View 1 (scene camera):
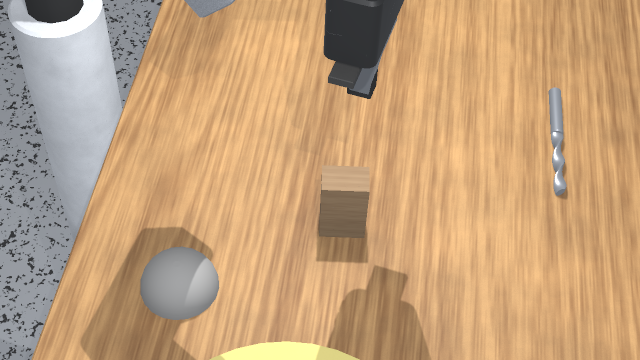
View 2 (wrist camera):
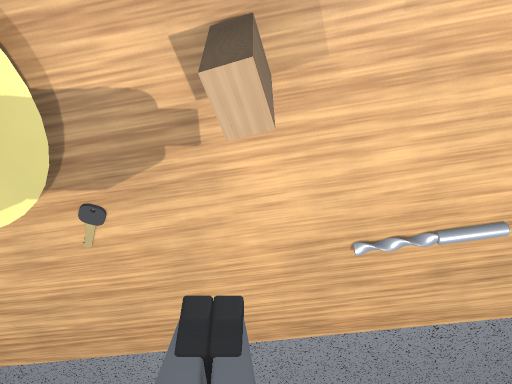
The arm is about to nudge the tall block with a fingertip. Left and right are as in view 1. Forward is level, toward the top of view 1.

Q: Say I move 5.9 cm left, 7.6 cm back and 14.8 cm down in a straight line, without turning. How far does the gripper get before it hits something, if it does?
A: All the way
